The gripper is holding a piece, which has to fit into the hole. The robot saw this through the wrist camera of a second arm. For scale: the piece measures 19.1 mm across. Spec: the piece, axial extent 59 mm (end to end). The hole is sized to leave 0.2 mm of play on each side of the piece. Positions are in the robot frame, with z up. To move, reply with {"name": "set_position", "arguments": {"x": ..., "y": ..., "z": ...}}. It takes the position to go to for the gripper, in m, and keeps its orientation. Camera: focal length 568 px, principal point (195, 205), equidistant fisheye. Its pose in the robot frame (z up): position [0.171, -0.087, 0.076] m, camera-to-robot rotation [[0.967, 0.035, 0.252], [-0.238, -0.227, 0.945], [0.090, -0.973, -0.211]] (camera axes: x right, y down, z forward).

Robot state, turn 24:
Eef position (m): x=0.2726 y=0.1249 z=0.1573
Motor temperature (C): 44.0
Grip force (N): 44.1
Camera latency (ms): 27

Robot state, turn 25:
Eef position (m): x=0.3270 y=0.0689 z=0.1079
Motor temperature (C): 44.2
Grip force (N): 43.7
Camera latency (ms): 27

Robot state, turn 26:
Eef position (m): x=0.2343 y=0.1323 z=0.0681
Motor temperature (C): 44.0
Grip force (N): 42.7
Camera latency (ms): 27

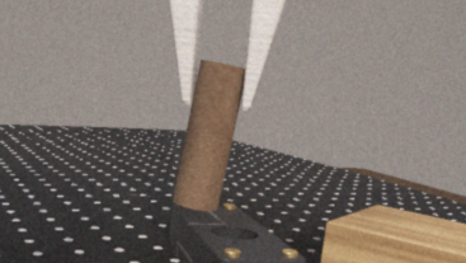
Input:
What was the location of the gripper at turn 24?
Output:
x=0.2726 y=0.1249 z=0.1573
